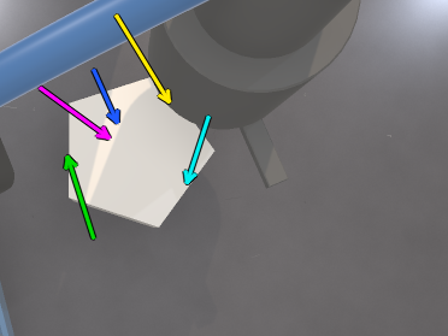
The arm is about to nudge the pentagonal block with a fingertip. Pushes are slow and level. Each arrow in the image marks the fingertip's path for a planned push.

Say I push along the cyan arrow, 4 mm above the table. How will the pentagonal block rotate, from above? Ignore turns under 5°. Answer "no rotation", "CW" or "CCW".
CW
